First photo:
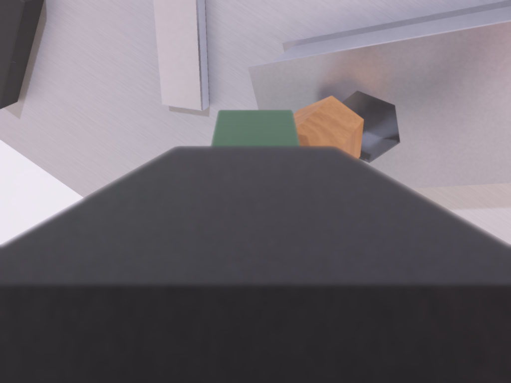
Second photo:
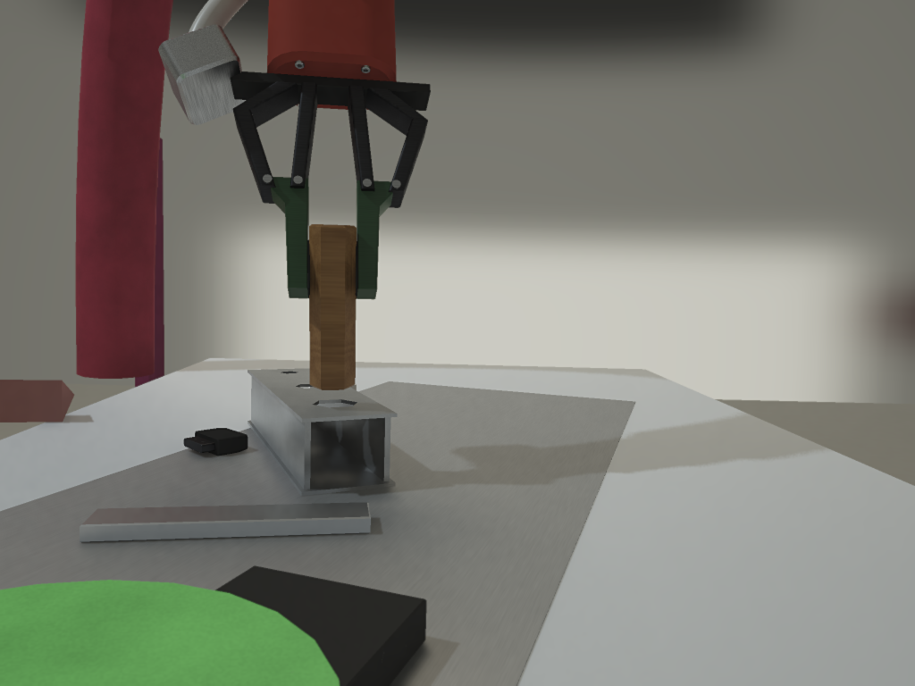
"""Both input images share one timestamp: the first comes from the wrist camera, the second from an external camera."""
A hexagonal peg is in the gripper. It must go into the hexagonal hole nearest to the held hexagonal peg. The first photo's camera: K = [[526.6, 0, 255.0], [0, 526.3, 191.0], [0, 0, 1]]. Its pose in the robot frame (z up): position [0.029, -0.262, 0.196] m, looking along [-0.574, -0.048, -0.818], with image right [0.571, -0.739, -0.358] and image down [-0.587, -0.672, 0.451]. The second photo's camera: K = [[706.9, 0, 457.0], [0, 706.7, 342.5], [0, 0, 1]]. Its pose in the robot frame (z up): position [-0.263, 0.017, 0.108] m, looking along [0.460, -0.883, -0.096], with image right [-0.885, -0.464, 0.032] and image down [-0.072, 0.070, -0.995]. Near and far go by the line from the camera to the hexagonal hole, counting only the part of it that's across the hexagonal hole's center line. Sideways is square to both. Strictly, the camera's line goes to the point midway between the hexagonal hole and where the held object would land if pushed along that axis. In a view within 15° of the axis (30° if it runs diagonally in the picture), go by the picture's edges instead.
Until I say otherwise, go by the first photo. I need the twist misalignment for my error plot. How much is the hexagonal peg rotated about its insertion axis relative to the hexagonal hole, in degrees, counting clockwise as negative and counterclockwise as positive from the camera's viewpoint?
-14°
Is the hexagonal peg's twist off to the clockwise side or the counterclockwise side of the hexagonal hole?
clockwise
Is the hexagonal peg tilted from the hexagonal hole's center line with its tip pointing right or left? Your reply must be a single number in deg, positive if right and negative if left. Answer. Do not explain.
+4
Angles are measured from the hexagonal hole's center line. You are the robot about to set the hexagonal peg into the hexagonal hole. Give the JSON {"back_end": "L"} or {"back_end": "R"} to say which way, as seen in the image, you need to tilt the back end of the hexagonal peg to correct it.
{"back_end": "R"}
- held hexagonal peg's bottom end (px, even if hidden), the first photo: (330, 131)
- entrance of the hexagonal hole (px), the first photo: (363, 127)
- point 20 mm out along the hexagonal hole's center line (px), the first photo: (350, 152)
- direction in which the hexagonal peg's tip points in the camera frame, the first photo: [0.42, -0.43, 0.80]
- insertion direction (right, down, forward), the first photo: [0.36, -0.45, 0.82]
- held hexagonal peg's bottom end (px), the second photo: (332, 386)
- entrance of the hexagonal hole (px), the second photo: (335, 403)
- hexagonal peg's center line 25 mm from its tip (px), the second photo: (332, 338)
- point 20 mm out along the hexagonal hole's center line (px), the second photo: (335, 366)
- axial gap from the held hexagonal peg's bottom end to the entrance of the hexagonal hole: 10.6 mm
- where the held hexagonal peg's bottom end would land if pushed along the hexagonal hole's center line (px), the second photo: (332, 406)
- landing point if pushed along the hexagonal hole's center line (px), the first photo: (338, 119)
